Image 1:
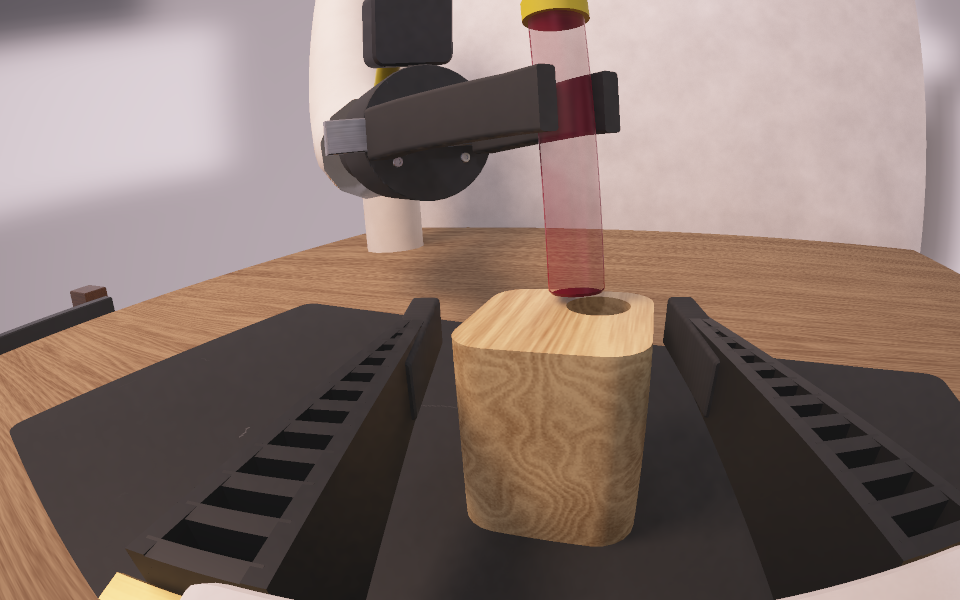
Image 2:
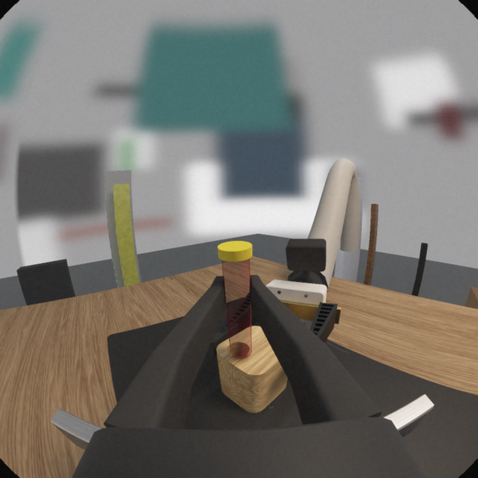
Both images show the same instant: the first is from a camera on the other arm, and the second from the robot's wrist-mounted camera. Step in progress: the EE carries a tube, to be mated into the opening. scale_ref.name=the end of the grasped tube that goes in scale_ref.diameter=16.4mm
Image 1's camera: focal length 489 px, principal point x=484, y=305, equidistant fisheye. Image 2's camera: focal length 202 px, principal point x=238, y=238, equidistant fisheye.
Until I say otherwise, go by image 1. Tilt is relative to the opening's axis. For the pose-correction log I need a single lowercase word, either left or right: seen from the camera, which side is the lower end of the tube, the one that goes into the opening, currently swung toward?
right

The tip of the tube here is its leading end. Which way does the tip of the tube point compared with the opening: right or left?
Right

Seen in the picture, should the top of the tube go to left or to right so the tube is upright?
right

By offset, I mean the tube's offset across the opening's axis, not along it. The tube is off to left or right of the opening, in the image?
Left

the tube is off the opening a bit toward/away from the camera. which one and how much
away, 4 mm

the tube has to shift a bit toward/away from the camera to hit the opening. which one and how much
toward, 4 mm

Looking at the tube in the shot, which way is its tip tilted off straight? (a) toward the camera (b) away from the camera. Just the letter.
a
